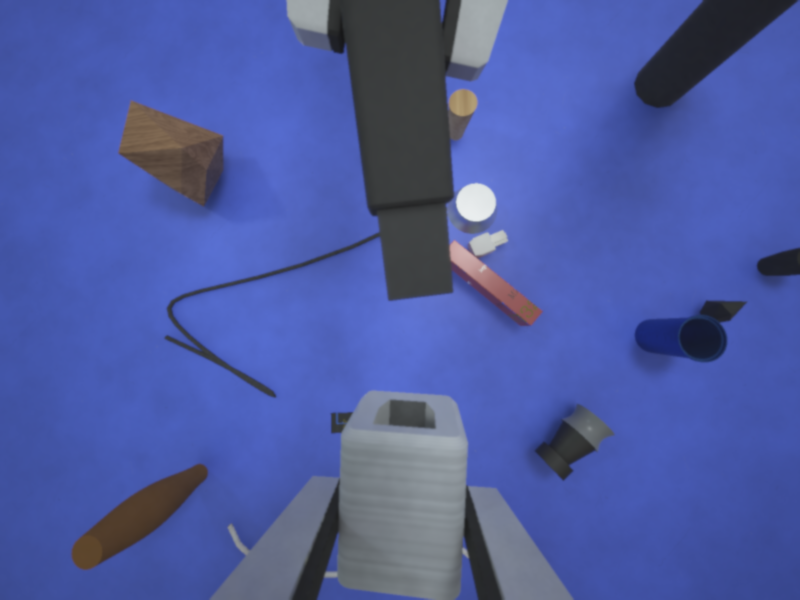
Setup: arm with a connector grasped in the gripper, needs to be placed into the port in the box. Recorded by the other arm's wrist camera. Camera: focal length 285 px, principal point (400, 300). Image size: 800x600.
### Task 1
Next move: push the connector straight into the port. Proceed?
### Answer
Not yet. Swing the connector's tail end 8.3° to the right and 9.2° further from the camera, pivoting on its tip. Turn it 7.9° clockwise, as seen from its tail end. Move the connector 1 mm to the left and 4 mm further from the camera. Then slide it straight in.
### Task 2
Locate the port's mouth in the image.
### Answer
(406, 412)
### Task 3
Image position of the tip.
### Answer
(417, 291)
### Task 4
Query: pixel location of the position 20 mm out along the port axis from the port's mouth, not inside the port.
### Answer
(409, 327)
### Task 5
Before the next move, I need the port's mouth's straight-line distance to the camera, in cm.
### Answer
7.2 cm
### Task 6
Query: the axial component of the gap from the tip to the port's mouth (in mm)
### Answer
28 mm
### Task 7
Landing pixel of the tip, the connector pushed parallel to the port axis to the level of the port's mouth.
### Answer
(411, 419)
